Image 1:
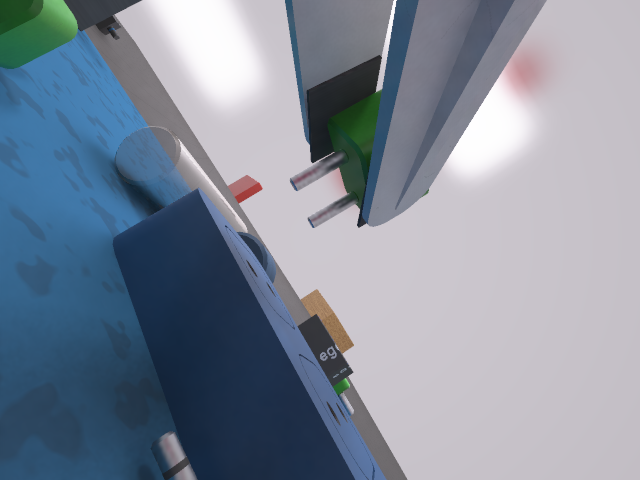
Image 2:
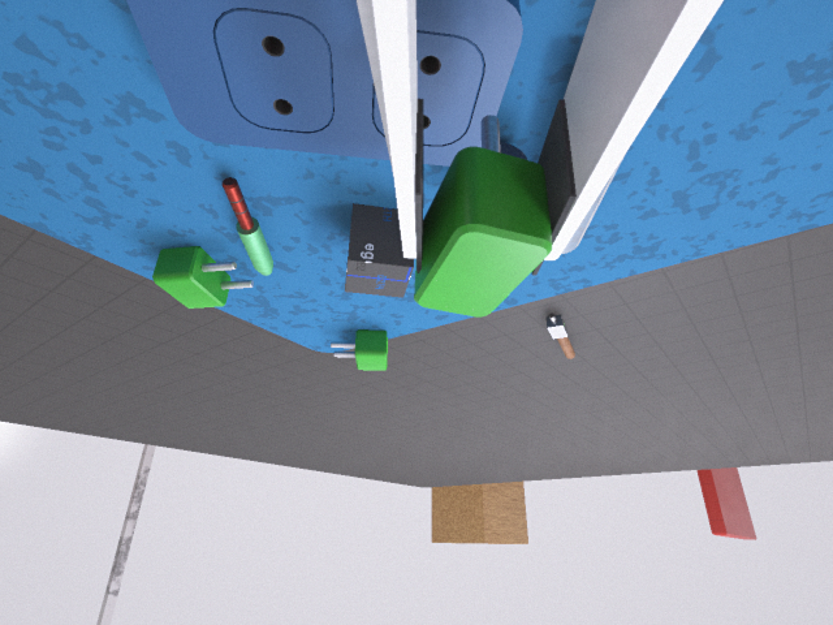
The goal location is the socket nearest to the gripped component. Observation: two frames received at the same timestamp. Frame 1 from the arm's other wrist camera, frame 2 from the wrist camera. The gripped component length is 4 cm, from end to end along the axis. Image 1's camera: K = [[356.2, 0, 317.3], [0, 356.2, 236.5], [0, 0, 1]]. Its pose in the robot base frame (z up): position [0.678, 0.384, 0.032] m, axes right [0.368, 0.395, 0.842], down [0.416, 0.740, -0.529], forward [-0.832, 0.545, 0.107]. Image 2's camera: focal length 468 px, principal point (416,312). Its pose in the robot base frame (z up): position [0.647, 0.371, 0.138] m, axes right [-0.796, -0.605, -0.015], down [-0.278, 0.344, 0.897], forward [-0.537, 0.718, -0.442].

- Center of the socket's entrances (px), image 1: (262,279)
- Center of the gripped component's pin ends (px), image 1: (301,205)
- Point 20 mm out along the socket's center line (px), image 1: (319,243)
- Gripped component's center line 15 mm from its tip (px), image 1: (343,181)
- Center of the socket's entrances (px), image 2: (425,95)
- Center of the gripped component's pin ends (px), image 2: (474,149)
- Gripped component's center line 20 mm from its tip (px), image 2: (475,209)
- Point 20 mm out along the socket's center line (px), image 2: (425,147)
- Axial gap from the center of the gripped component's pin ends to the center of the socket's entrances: 21.9 mm
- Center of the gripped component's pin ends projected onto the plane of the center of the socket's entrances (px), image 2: (471,91)
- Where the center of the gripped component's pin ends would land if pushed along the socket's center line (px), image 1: (240,243)

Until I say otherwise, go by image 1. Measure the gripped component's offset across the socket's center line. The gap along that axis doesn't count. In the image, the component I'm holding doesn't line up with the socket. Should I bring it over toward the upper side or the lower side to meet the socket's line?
lower

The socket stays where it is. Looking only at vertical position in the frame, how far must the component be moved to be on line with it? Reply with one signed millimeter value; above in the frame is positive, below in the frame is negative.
-12.7 mm

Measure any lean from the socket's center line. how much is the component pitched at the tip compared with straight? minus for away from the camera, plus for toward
-2°

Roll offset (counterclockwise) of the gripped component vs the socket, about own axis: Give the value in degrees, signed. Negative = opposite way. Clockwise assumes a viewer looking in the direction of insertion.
-10

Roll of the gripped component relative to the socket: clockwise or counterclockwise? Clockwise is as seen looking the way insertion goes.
Clockwise

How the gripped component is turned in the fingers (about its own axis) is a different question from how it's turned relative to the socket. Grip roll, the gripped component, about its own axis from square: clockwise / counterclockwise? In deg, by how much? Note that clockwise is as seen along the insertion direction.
17° clockwise

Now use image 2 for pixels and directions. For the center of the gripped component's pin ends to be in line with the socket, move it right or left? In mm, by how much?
13.1 mm left

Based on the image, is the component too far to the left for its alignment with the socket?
No

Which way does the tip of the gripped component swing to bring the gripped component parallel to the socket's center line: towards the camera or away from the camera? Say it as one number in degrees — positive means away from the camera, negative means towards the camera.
-1
